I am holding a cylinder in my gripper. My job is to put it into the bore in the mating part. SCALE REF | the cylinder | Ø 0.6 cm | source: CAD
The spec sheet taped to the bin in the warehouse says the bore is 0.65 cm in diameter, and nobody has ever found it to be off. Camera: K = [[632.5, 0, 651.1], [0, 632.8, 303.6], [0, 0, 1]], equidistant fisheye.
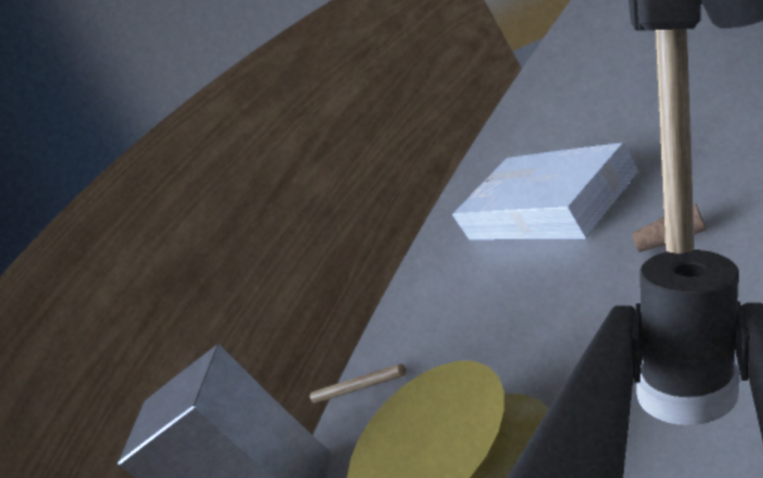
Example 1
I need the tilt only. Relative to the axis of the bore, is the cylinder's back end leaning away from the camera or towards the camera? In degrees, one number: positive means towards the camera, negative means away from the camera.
-4

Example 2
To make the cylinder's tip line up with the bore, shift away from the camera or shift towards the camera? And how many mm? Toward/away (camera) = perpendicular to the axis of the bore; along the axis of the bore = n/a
towards, 3 mm
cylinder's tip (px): (680, 248)
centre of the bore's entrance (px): (689, 268)
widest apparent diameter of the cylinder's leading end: 29 px
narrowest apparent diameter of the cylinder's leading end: 10 px
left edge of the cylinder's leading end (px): (665, 248)
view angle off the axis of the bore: 64°
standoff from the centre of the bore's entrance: 3 mm
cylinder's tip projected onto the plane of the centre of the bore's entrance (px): (680, 262)
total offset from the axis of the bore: 3 mm
